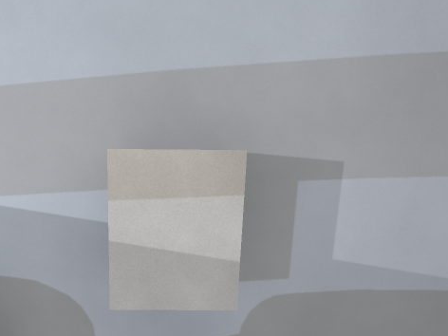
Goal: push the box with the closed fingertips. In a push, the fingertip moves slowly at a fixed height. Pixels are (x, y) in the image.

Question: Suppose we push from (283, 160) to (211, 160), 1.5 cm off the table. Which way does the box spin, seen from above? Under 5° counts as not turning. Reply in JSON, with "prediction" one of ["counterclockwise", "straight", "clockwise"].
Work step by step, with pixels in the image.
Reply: In the image, it goes mostly left.
The center of mass is at (172, 225).
The push's line passes above the center of mass.
Pushing left, above the center of mass, turns it counterclockwise.
Answer: {"prediction": "counterclockwise"}
